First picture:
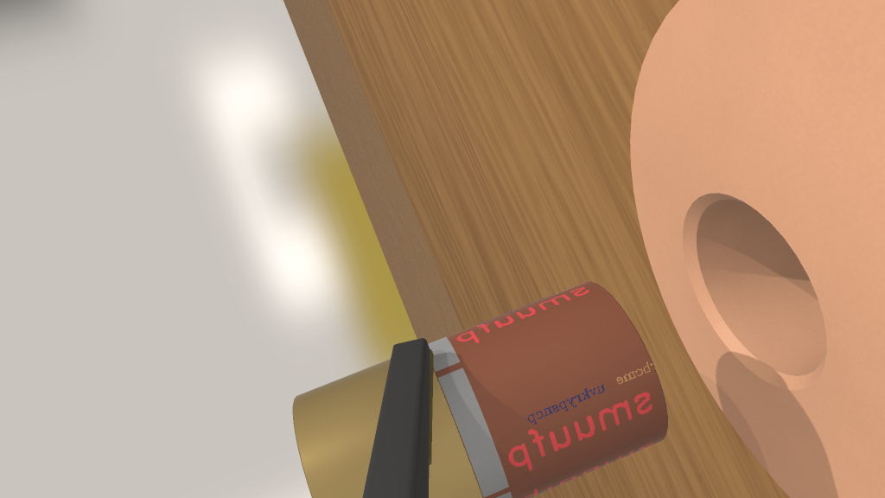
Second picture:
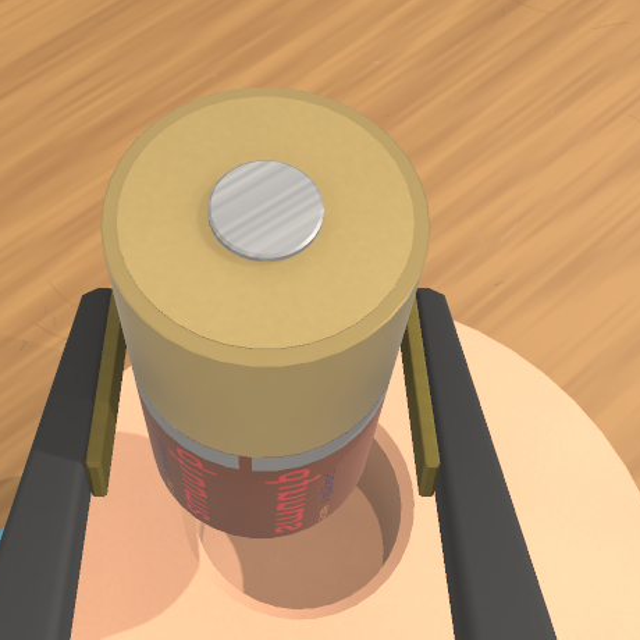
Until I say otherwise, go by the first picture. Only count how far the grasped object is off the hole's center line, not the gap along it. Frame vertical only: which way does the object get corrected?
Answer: Toward the top
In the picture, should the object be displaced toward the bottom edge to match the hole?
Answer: No
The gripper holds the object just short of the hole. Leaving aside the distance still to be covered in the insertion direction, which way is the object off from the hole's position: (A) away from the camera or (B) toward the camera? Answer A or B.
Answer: A
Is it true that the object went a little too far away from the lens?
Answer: Yes
